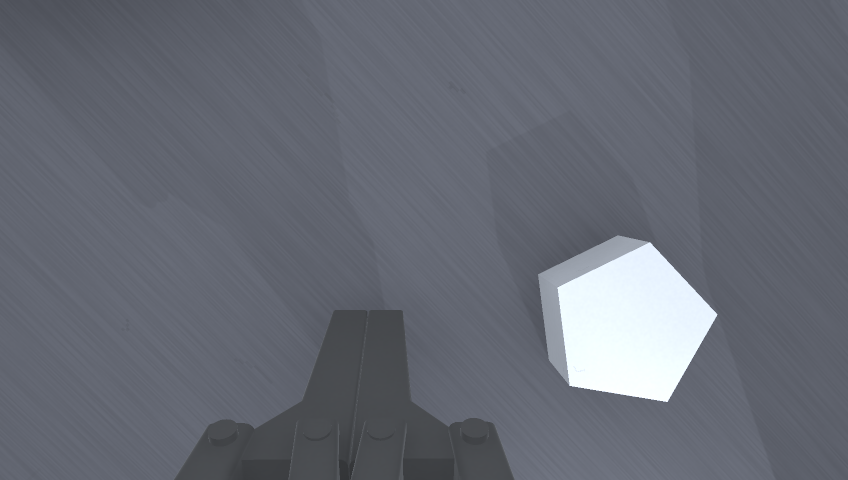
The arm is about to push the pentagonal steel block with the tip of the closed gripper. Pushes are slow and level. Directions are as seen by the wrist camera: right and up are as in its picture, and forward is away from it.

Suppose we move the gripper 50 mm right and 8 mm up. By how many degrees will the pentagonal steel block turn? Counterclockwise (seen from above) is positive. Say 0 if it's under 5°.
0
